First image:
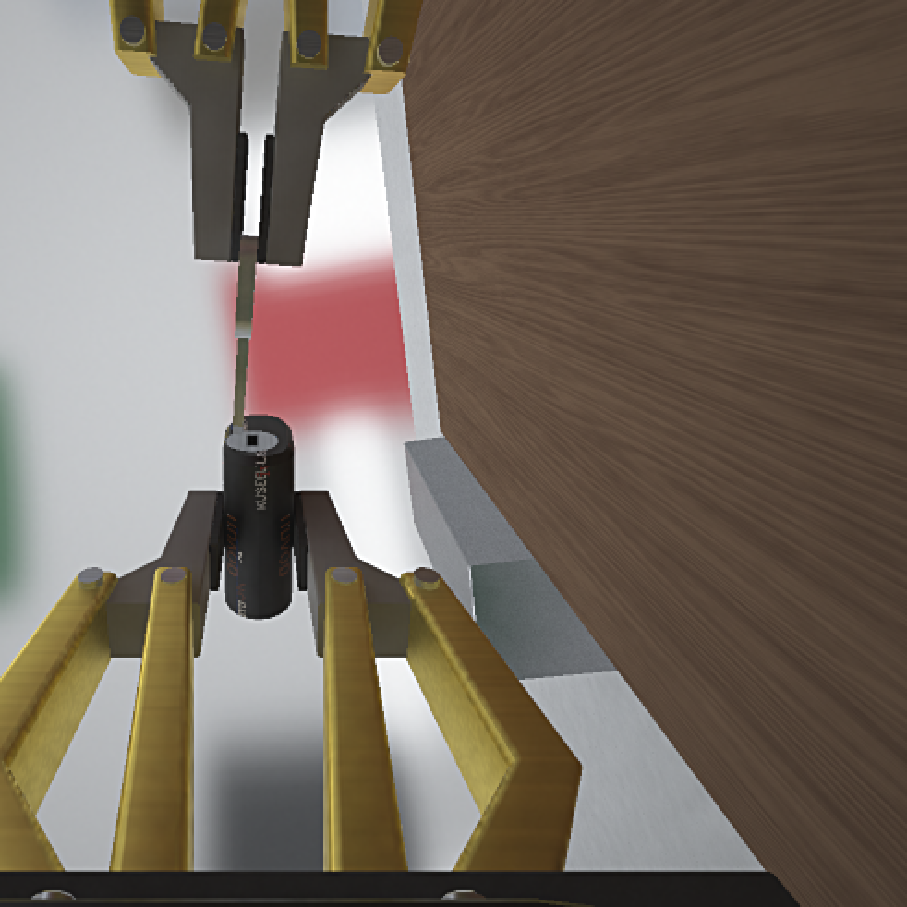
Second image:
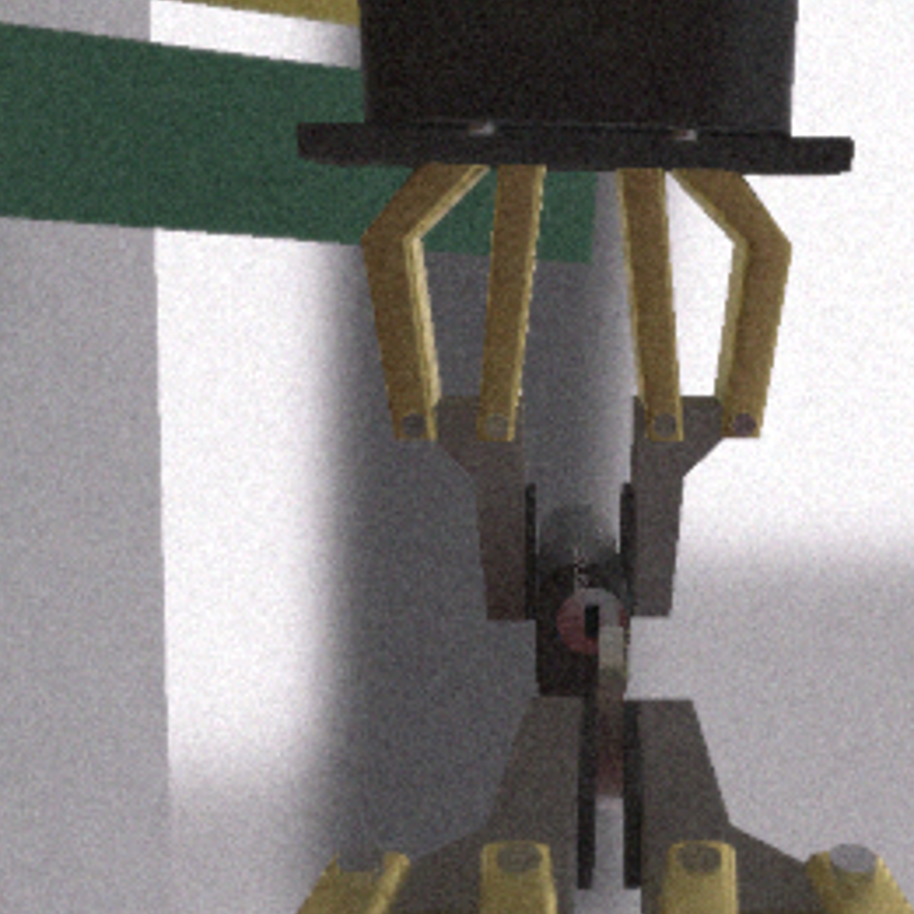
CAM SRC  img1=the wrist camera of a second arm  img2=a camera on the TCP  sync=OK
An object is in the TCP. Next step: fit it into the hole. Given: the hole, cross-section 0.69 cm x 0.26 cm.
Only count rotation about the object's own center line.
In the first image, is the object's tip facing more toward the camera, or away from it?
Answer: Away

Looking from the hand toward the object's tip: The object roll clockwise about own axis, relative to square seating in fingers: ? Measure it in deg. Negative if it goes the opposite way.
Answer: 0

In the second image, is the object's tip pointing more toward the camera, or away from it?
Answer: Away

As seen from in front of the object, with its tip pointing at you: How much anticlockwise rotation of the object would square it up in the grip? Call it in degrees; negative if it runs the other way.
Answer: 0
